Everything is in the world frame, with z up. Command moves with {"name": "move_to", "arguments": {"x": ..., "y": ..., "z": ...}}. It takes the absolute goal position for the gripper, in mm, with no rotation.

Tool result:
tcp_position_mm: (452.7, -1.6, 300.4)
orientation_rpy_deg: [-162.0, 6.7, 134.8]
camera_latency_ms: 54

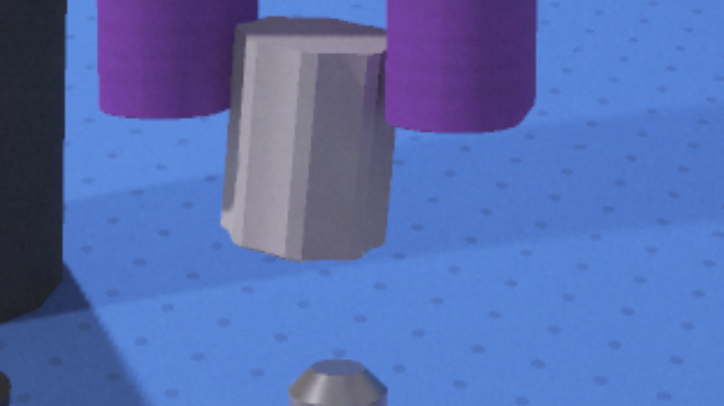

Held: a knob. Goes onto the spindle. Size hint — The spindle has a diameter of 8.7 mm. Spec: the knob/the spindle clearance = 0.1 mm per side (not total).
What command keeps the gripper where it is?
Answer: {"name": "move_to", "arguments": {"x": 452.7, "y": -1.6, "z": 300.4}}
